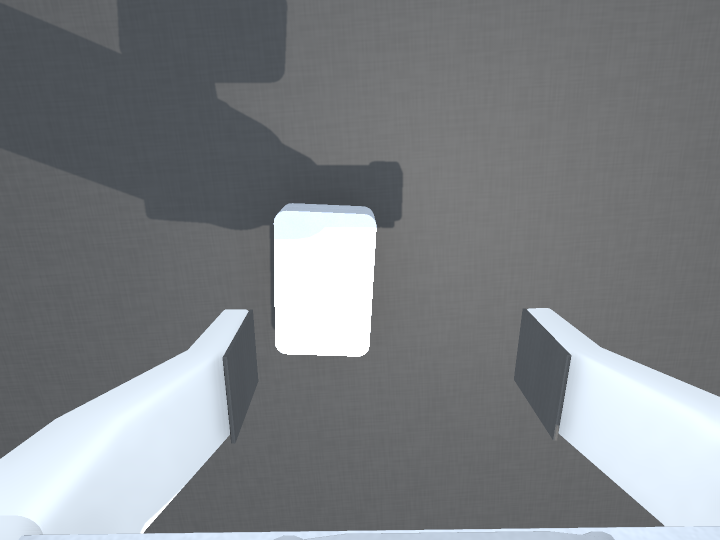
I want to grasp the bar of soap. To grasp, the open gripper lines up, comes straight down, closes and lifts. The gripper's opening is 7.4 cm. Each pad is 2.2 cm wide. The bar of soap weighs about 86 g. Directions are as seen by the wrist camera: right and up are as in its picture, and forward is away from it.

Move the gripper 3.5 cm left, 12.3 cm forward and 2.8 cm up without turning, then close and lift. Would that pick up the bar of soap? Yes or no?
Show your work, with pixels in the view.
Open fingertips: [245, 257] and [378, 257]
Their height above the table: 1.3 cm
Way in: clear.
The fingers overlap it by 1.1 cm from their tips.
Width at the pads: 5.3 cm
Once gripped, the pads press on it head-on.
Weight: about 86 g
Center of mass: [325, 280], 1.4 cm horizontally from the middle of where it's gripped
The pads can hold that.
Answer: Yes

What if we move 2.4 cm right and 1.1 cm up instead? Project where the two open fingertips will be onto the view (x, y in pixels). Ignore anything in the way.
[340, 307] and [602, 307]

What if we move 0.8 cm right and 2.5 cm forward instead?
[296, 333] and [514, 332]

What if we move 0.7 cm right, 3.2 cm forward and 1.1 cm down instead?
[296, 360] and [503, 359]

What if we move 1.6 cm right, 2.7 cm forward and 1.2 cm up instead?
[321, 298] and [536, 298]
